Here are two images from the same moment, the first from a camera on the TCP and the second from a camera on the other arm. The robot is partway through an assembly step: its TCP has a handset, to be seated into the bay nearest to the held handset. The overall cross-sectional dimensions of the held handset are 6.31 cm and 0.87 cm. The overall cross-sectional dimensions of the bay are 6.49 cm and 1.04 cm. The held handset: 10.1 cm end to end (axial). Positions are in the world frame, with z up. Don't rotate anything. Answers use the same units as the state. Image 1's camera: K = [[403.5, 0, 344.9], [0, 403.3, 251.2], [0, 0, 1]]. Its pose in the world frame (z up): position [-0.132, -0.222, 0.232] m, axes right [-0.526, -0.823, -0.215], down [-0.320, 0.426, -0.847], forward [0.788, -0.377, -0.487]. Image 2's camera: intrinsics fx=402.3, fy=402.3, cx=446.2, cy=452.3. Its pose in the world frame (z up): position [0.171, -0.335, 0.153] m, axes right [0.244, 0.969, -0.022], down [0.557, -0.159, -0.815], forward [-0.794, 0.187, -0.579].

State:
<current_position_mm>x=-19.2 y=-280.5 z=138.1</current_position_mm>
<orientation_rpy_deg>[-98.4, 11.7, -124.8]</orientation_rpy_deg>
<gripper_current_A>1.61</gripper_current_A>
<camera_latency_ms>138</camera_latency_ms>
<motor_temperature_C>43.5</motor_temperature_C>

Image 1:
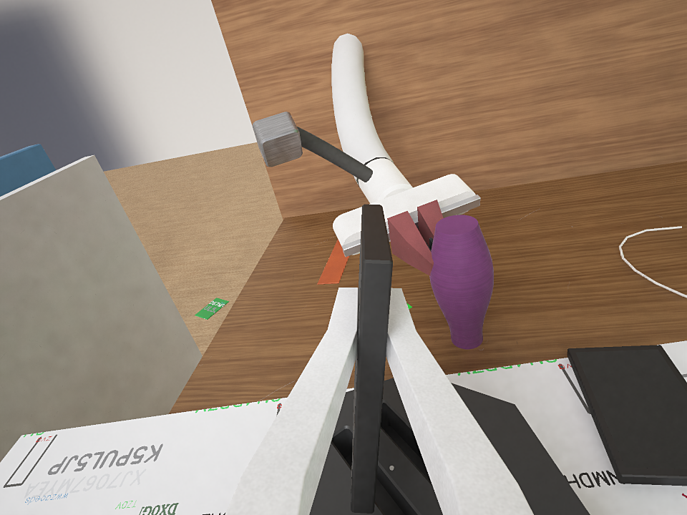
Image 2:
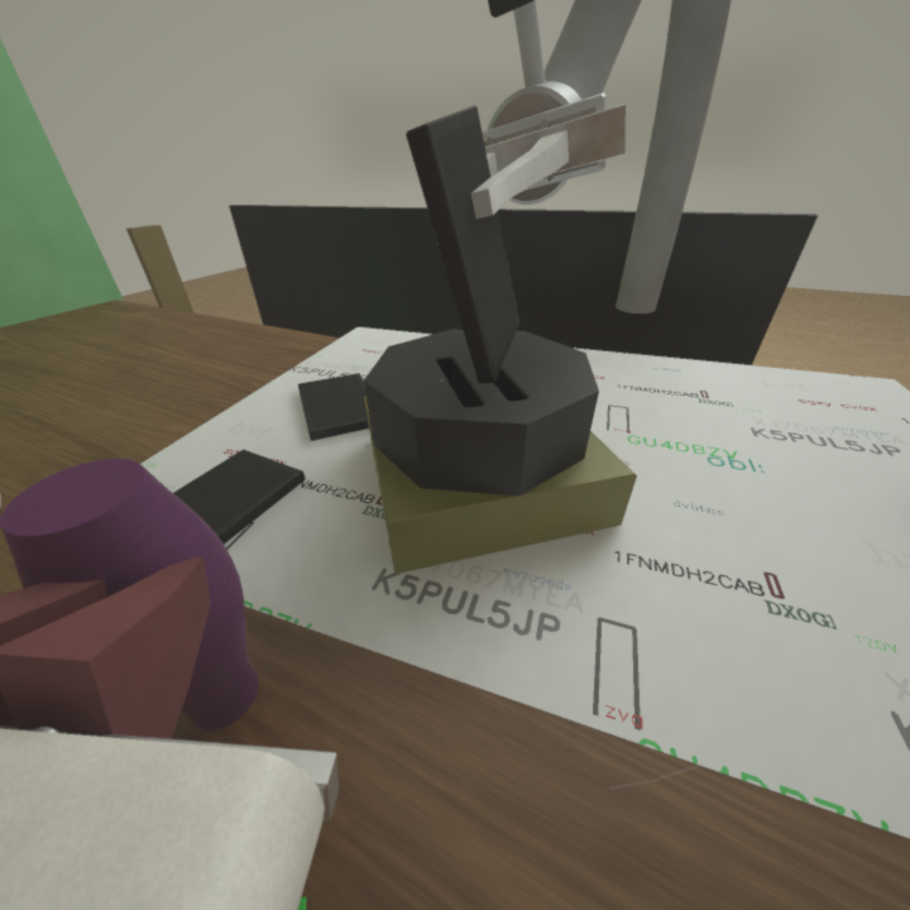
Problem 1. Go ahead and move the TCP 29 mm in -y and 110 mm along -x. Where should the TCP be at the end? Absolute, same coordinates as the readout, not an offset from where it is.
x=-129.2 y=-309.5 z=138.1
